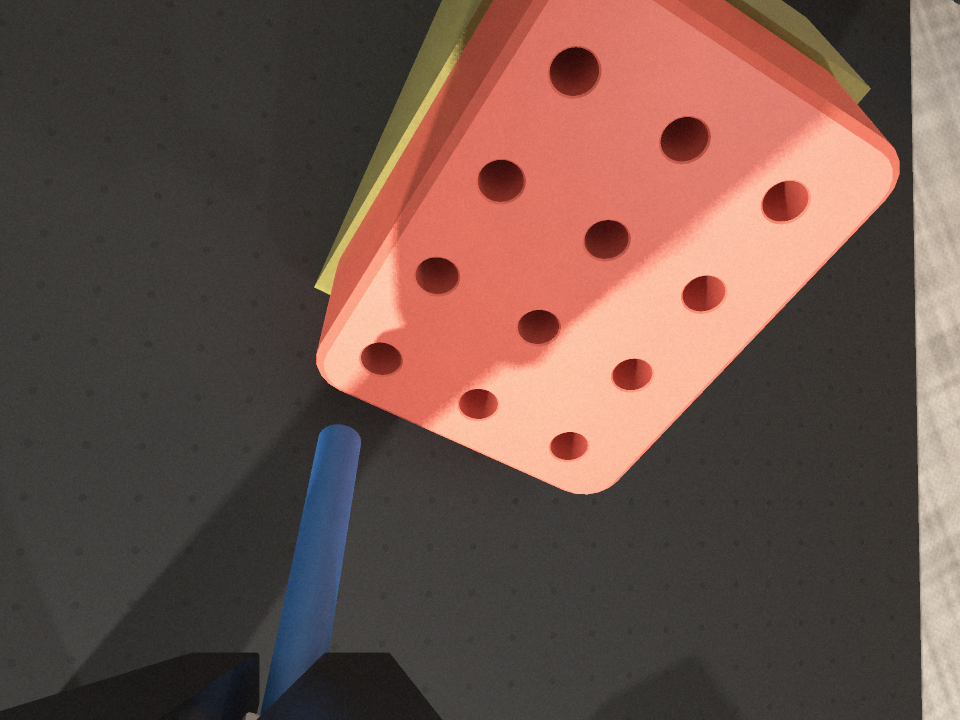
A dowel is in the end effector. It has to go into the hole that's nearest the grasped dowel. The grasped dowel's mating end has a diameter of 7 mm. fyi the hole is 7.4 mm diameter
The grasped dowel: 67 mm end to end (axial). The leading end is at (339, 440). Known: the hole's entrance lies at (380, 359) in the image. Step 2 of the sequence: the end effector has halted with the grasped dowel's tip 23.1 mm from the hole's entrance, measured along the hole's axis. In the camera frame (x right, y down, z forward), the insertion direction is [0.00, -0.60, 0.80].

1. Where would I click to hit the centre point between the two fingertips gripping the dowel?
(293, 678)
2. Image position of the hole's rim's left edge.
(360, 356)
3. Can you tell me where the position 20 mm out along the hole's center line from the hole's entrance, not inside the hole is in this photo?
(370, 431)
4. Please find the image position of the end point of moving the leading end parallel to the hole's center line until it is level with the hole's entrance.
(354, 355)
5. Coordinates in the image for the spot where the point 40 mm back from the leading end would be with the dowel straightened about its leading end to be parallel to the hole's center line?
(302, 647)
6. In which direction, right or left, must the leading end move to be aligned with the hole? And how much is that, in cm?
right, 0.48 cm
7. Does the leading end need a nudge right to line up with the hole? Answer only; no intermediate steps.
yes
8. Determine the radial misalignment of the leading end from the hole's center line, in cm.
0.48 cm
